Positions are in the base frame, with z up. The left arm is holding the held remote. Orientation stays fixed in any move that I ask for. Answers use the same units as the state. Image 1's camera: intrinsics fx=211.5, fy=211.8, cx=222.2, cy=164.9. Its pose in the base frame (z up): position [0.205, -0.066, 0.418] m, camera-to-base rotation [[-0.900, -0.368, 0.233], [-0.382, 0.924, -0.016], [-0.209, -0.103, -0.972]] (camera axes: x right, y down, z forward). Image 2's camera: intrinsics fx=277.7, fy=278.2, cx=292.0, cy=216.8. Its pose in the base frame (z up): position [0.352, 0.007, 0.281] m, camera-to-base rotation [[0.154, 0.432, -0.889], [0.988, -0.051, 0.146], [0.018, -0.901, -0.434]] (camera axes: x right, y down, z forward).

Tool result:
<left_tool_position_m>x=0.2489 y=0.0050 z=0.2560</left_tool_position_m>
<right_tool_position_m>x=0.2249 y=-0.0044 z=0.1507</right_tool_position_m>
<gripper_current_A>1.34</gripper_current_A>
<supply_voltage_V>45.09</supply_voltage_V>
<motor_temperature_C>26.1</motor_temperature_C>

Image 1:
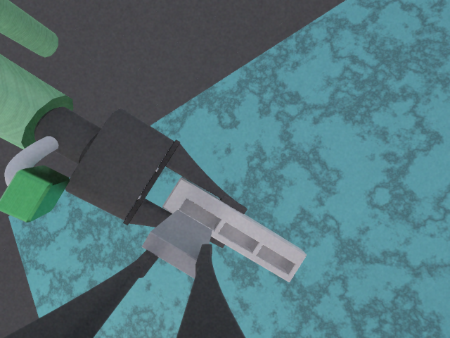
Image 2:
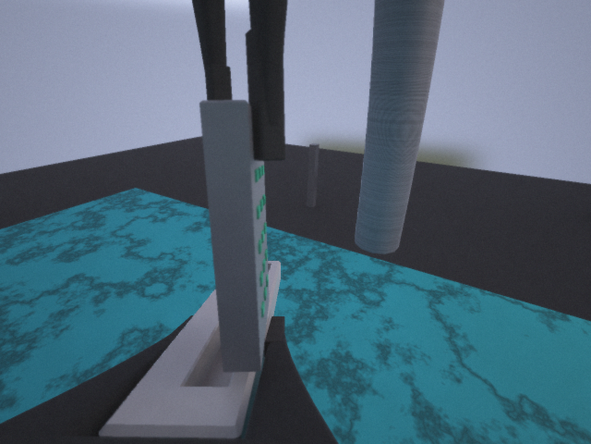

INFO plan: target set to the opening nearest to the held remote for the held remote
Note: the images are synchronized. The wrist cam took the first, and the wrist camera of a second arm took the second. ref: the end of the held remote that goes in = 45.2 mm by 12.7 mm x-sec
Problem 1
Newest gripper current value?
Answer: 1.34 A
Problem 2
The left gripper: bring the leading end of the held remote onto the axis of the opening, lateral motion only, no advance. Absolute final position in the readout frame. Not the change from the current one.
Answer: x=0.2440 y=-0.0065 z=0.2547
